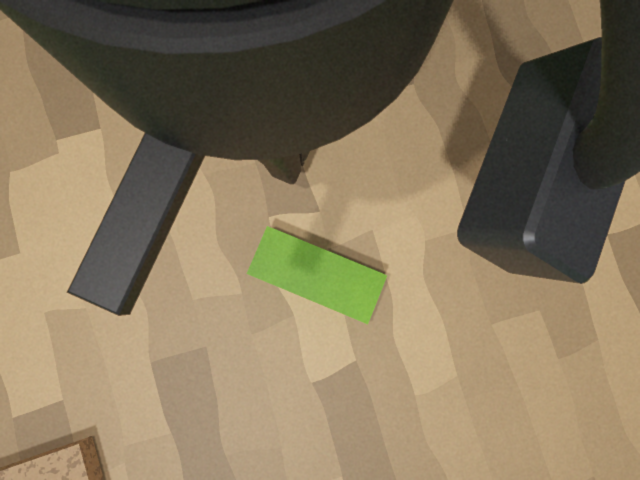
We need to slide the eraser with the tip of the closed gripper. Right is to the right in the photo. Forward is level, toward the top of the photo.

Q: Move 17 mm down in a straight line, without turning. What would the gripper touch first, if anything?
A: Nothing
